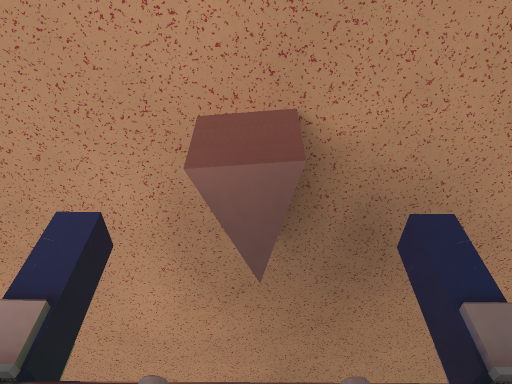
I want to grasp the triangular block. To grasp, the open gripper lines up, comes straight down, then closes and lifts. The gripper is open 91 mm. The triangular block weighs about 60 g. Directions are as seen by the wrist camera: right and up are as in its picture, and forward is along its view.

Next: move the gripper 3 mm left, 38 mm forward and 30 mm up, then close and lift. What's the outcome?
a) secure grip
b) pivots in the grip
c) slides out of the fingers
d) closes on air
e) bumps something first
a

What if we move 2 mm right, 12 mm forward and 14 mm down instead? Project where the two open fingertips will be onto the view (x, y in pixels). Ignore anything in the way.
(128, 264) and (392, 265)

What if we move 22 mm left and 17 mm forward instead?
(66, 221) and (320, 223)
